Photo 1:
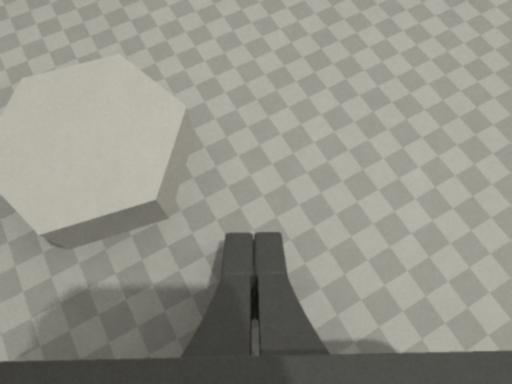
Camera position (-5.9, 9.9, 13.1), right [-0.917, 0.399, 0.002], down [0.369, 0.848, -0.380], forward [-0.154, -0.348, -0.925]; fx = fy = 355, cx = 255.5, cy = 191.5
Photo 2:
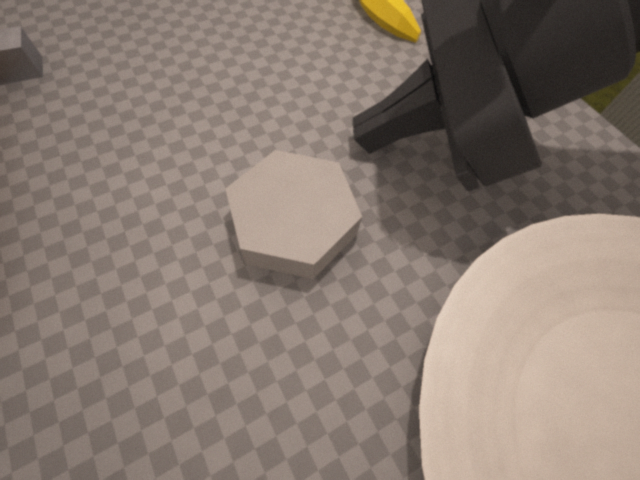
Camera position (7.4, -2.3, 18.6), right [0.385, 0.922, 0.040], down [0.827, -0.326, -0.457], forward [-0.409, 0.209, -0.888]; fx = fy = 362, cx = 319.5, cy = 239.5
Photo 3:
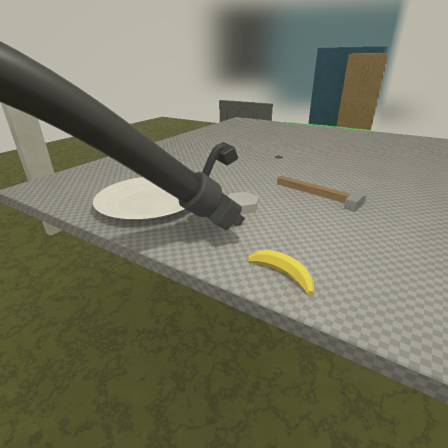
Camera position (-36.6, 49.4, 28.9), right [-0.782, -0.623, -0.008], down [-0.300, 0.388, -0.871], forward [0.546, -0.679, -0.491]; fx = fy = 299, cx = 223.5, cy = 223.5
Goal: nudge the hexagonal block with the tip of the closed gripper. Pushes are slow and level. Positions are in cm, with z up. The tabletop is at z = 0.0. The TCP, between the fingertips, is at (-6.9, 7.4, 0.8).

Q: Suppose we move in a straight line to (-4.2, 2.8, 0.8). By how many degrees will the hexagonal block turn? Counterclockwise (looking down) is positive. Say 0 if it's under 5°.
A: 0

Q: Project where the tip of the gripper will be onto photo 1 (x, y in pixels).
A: (142, 174)
